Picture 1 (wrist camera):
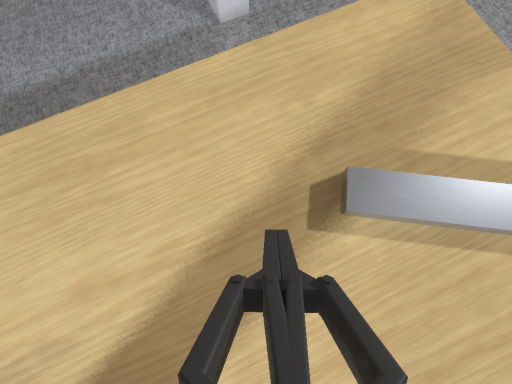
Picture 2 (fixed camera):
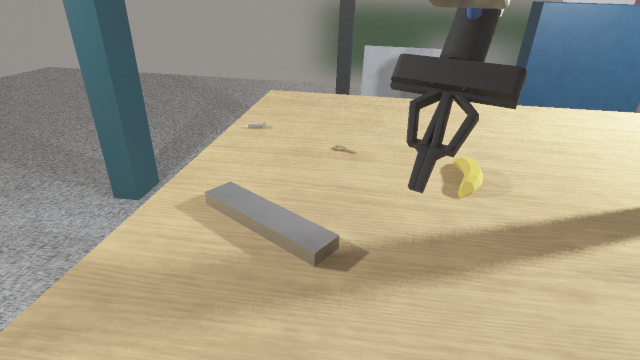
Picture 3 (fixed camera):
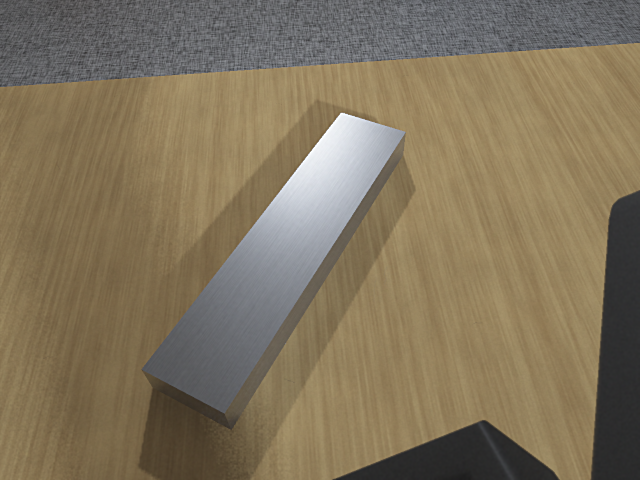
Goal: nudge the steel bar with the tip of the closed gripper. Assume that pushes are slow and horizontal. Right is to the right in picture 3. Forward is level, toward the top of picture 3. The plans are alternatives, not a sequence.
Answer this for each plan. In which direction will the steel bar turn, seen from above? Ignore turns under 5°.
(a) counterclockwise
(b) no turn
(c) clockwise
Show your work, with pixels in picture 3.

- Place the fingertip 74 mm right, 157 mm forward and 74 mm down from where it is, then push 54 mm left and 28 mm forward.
Center of mass: [296, 242]
Path: [403, 258] to [299, 219]
Looking along the push, its line passes 15 mm right of the center of mass.
Pushing on the right turns it counterclockwise.
Answer: a

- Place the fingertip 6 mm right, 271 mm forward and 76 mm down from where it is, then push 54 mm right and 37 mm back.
Center of mass: [296, 242]
Path: [280, 123] to [368, 161]
Looking along the push, its line passes 76 mm left of the center of mass.
Pushing on the left turns it clockwise.
Answer: c
